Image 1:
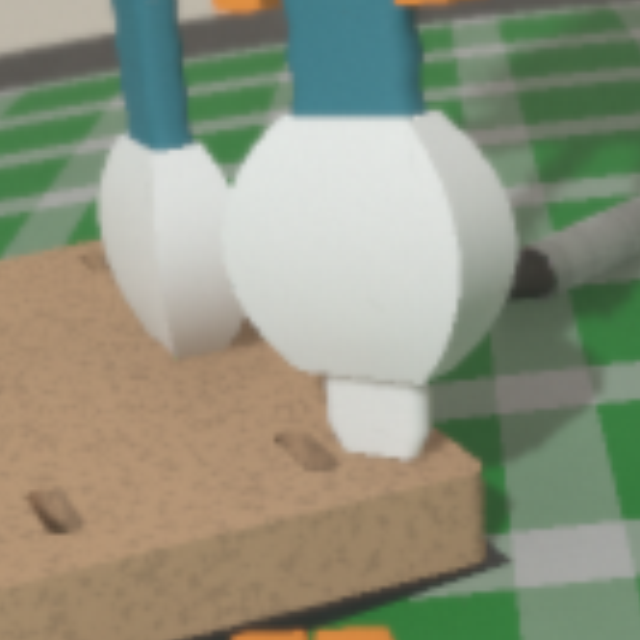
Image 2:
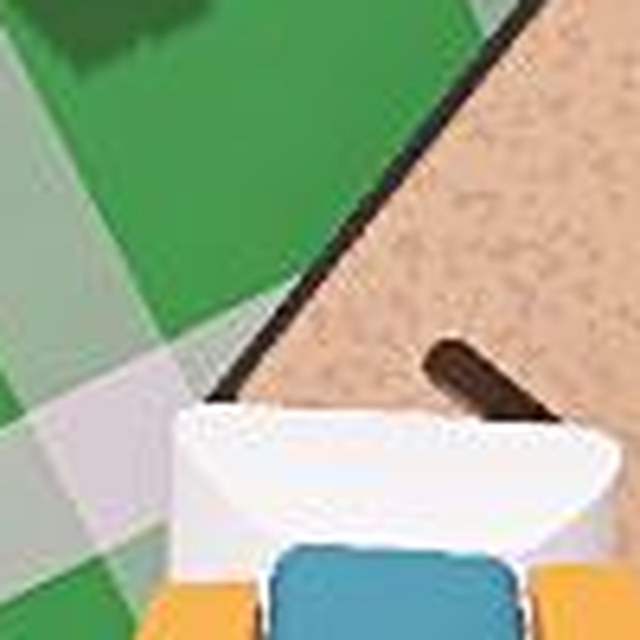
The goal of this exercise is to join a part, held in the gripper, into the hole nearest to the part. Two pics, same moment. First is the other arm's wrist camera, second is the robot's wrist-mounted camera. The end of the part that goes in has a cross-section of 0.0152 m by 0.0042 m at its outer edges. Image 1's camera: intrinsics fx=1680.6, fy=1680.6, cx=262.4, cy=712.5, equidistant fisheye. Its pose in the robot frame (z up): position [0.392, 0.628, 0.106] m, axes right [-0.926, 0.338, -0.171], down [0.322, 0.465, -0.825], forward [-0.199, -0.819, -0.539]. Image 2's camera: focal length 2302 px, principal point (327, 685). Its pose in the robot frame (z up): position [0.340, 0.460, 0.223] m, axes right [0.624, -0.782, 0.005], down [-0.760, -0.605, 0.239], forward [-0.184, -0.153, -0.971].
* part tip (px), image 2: (386, 428)
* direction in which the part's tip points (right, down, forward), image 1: [0.08, 0.89, 0.45]

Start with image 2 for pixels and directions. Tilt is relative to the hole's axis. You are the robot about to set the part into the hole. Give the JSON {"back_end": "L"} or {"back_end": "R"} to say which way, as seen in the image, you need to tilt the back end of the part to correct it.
{"back_end": "L"}

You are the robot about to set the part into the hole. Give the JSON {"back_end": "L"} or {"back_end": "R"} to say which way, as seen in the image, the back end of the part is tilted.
{"back_end": "R"}
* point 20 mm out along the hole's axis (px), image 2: (504, 447)

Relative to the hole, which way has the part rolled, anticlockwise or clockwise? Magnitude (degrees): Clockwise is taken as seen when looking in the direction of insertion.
anticlockwise, 35°
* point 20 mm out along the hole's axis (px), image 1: (293, 309)
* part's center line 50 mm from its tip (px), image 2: (395, 619)

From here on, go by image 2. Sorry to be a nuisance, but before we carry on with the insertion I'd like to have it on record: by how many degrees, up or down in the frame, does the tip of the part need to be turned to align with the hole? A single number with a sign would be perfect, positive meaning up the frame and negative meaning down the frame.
-4°

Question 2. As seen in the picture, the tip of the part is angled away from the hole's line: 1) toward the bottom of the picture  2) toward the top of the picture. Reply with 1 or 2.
2
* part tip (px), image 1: (380, 451)
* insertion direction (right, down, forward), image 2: [0.04, -0.30, 0.95]

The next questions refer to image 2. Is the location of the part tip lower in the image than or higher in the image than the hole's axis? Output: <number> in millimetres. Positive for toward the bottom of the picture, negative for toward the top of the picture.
2.4
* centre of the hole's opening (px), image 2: (497, 403)
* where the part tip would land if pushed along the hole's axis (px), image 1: (381, 454)
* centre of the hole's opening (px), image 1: (306, 451)
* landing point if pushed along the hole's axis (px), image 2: (386, 427)
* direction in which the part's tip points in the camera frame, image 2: [0.01, -0.37, 0.93]

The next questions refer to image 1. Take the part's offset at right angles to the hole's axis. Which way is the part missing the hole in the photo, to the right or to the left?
It's missing it to the right.

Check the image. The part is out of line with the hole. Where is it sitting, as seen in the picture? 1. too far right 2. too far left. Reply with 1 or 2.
1

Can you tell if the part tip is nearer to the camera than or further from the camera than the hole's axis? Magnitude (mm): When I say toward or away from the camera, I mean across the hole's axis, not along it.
nearer, 3.1 mm
